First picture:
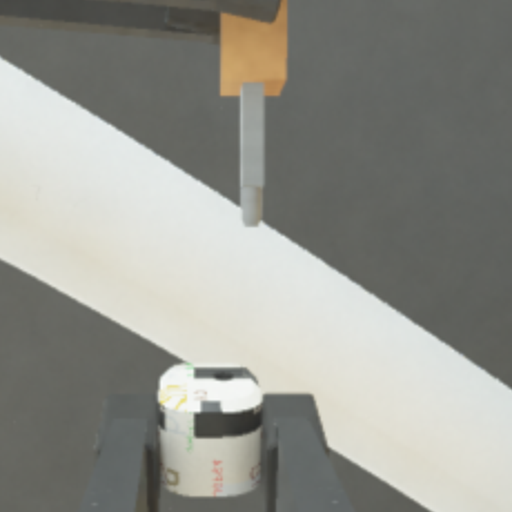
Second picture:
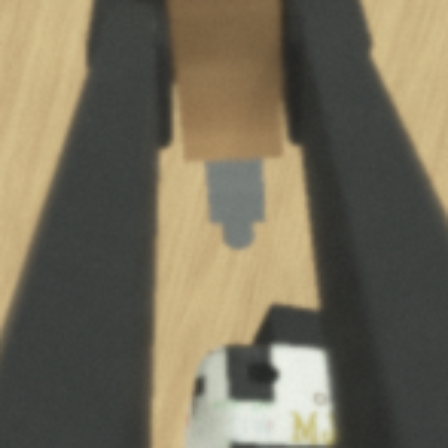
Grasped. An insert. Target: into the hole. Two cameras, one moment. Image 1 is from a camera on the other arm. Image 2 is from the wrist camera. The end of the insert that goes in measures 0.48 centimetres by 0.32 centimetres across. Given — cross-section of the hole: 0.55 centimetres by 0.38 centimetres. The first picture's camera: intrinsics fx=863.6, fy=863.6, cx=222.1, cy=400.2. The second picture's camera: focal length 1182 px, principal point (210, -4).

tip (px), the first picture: (251, 226)
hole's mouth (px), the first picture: (223, 376)
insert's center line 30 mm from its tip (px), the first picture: (252, 44)
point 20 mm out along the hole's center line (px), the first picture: (223, 261)
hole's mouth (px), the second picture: (263, 373)
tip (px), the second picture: (239, 243)
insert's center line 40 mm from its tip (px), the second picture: (226, 35)
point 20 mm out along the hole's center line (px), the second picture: (284, 294)
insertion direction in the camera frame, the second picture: [-0.13, 0.77, 0.62]
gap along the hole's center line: 25 mm
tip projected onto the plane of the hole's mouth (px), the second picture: (217, 342)
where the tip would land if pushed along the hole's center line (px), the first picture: (249, 365)
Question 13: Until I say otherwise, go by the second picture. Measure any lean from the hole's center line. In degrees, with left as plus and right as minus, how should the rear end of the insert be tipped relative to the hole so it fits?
-10.2°
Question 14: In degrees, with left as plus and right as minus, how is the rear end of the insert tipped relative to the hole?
+10.2°
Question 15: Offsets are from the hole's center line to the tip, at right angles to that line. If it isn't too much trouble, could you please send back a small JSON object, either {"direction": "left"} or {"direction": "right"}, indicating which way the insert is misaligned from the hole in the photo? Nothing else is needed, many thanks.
{"direction": "left"}
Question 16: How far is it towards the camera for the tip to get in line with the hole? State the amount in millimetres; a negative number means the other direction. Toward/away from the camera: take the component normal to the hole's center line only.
3
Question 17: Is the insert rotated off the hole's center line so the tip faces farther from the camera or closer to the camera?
farther
